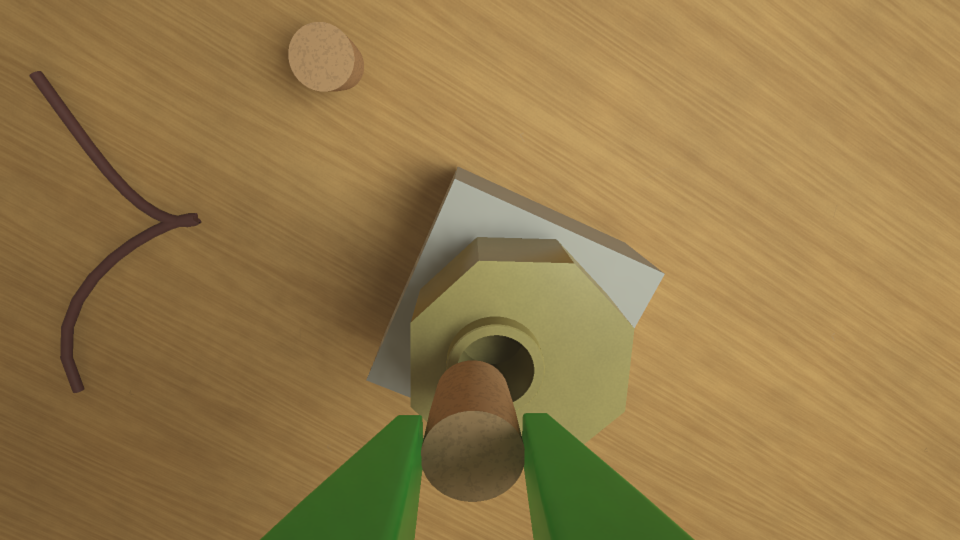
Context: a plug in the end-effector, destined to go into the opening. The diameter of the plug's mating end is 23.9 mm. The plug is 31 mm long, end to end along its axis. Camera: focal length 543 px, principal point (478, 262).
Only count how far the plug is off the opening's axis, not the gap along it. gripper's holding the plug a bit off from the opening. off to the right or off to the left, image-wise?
to the left

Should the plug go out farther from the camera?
No

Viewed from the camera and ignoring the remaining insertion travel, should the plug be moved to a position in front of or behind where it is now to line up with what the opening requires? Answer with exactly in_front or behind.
in_front

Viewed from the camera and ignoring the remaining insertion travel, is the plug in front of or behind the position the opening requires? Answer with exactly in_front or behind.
behind
